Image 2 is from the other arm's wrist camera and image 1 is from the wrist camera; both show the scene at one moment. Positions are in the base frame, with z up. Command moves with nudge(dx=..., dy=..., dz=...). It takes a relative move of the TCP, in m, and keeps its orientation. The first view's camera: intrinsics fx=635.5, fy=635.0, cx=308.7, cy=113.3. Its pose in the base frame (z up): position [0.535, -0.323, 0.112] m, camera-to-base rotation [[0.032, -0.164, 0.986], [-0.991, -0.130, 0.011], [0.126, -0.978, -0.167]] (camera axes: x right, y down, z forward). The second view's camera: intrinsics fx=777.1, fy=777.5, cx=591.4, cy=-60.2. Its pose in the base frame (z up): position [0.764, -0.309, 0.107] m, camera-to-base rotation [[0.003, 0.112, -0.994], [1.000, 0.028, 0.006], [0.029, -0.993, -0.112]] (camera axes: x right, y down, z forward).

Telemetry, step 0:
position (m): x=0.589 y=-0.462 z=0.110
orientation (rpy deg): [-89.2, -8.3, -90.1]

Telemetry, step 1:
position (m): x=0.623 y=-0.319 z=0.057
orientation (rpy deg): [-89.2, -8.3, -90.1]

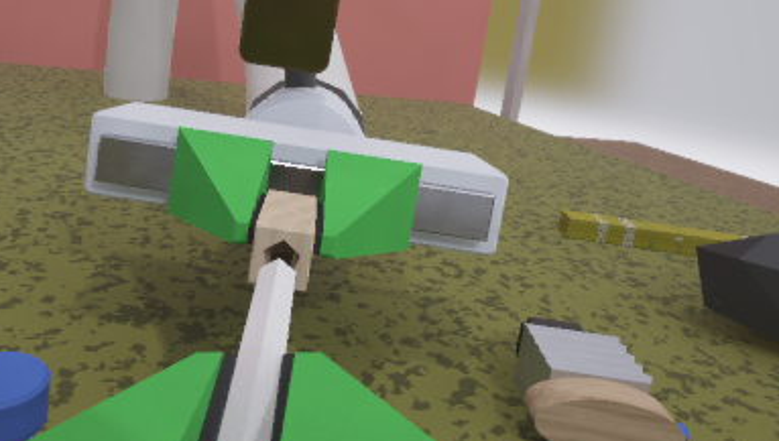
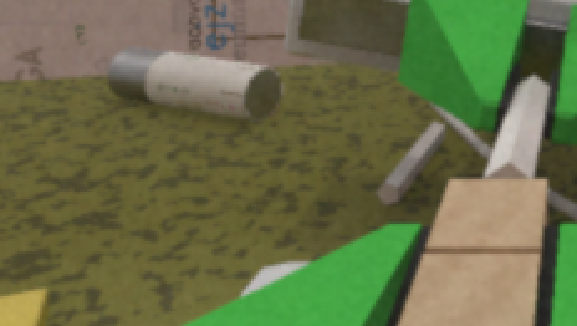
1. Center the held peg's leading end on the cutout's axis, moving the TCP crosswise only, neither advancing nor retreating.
nudge(dx=0.000, dy=0.000, dz=0.000)
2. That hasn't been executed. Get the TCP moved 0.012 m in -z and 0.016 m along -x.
nudge(dx=-0.016, dy=0.000, dz=-0.012)
